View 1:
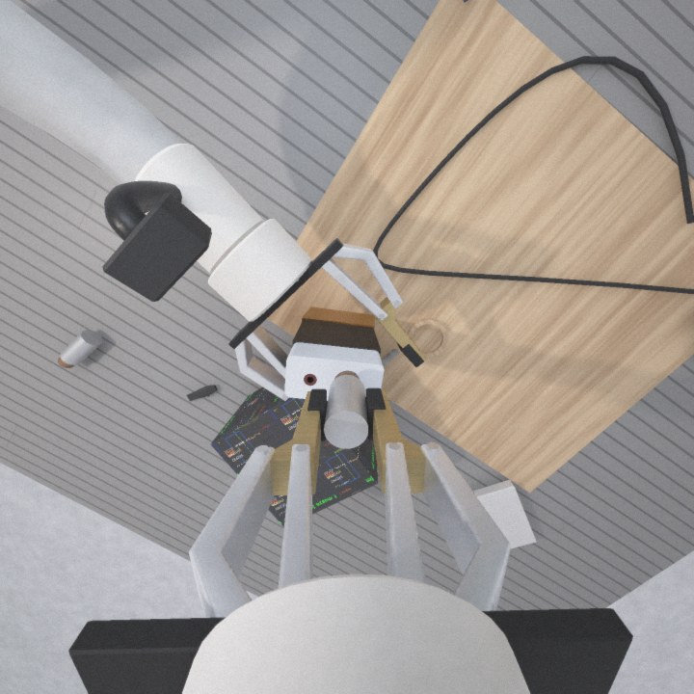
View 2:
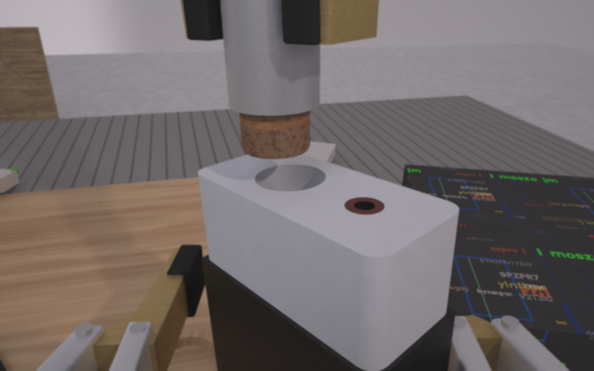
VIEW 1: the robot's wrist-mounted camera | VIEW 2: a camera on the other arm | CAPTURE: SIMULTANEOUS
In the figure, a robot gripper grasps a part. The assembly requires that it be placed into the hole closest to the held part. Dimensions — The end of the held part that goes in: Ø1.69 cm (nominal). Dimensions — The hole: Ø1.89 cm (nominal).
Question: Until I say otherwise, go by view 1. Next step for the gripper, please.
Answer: Shift the part 4.9 mm to the far side. Then slide it straight in.
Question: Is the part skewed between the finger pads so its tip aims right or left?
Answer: Right
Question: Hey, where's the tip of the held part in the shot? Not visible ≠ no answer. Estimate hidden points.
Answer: [347, 383]
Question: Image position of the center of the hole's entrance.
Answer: [347, 383]
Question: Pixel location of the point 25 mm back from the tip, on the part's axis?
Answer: [346, 402]
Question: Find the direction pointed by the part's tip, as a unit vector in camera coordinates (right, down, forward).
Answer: [0.01, -0.33, 0.94]
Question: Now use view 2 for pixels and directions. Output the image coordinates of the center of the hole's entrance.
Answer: [290, 176]
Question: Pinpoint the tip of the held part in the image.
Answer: [276, 147]
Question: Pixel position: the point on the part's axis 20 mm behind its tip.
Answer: [273, 65]
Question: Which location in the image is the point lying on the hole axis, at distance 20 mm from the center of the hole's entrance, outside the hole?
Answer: [287, 101]
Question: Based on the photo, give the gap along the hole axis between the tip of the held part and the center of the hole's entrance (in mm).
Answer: 9.5 mm
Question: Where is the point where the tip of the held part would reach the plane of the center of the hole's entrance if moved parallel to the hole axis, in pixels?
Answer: [278, 182]
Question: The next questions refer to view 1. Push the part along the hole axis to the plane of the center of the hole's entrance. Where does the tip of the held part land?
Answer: [347, 376]
